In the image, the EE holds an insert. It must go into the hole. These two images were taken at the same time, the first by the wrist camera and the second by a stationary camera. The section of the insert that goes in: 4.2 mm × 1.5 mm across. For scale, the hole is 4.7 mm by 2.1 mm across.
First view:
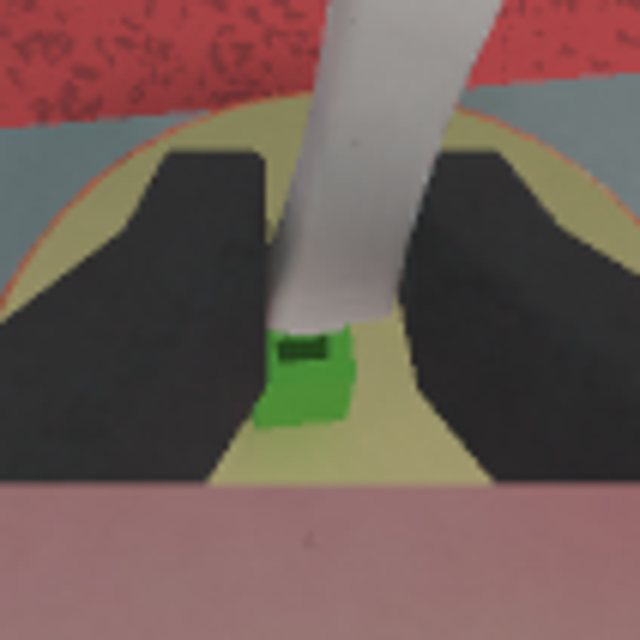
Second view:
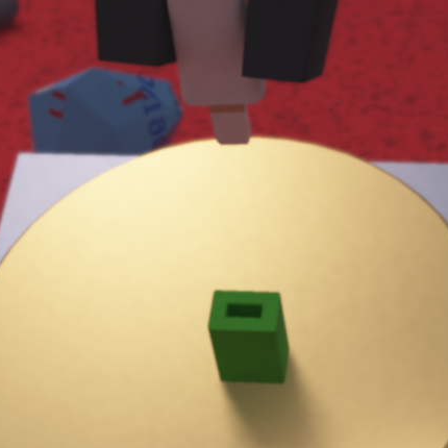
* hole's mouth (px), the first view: (302, 348)
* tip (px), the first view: (315, 326)
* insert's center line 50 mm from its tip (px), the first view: (395, 58)
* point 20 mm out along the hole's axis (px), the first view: (313, 265)
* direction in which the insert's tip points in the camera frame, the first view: [-0.07, 0.33, 0.94]
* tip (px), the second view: (234, 141)
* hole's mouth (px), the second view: (244, 310)
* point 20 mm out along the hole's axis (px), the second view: (225, 215)
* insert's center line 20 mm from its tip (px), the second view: (209, 18)
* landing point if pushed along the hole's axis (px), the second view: (257, 267)
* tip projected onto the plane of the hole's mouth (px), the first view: (301, 426)
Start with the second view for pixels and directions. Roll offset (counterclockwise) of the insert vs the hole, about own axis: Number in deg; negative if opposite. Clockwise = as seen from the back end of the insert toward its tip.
+3
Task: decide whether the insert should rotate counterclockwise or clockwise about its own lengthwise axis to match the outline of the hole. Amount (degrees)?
clockwise, 3°
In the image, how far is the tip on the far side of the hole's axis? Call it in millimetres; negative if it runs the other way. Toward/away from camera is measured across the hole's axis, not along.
+6.7
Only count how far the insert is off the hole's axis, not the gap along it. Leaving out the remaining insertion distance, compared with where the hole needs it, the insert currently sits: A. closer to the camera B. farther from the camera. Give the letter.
B
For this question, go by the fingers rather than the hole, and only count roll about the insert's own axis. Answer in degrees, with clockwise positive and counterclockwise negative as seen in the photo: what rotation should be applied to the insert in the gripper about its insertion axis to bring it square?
+9°
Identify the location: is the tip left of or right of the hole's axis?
right
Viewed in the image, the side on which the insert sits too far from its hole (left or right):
Right
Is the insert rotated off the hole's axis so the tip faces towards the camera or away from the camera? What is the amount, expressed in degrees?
towards, 4°
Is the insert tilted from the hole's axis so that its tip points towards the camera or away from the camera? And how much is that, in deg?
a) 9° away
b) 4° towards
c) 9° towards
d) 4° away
b
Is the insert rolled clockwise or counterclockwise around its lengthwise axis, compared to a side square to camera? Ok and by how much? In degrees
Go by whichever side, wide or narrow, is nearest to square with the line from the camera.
clockwise, 13°
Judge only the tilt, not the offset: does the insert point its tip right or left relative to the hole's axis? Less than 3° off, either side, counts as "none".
none
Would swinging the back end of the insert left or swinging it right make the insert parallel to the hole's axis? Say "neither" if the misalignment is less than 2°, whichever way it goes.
neither
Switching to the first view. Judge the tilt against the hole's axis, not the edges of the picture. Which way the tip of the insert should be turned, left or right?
It should be turned to the right.
